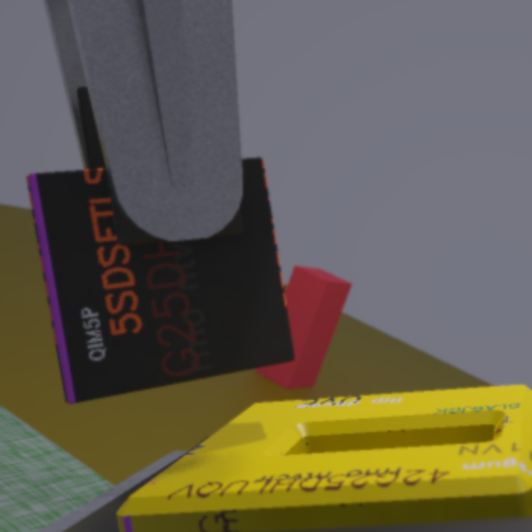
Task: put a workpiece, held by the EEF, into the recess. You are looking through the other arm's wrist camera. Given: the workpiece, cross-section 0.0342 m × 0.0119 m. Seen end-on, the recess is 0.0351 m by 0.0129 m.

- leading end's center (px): (187, 378)
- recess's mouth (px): (389, 431)
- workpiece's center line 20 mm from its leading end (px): (167, 259)
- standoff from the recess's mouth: 12.4 mm
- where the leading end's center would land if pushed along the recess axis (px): (197, 449)
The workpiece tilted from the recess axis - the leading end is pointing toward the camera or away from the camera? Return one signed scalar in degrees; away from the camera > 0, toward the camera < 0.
-5
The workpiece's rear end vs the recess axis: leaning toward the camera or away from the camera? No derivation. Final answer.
away
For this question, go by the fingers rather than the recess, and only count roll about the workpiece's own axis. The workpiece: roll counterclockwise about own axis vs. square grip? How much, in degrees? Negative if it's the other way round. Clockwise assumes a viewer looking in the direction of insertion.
-10
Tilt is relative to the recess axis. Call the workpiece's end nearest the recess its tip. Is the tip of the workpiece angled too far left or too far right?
Too far right
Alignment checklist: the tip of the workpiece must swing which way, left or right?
left
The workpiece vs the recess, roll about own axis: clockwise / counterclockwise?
counterclockwise
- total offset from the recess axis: 32.6 mm
